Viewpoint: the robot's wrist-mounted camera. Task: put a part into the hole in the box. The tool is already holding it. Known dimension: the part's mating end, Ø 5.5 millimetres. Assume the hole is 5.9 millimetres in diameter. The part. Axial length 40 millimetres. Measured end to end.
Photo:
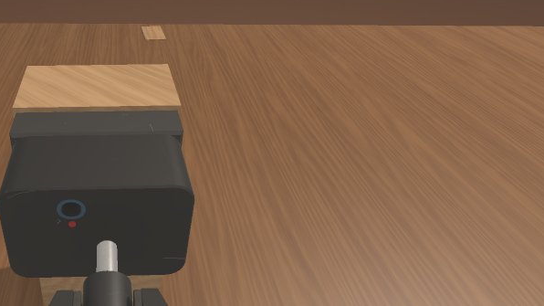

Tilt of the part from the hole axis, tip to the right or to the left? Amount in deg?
0°

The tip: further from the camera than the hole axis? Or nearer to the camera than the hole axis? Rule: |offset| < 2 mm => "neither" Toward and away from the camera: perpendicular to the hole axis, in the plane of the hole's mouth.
Further
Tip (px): (106, 244)
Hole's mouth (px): (71, 209)
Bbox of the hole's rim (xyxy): [60, 202, 81, 216]
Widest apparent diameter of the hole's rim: 21 px
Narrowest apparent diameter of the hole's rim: 14 px
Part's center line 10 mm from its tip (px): (107, 281)
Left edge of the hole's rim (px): (60, 209)
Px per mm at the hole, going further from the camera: 2.5
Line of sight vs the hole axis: 51°
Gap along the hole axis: 5 mm
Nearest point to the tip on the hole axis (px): (69, 224)
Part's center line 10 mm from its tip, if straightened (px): (107, 281)
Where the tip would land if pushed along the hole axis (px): (106, 229)
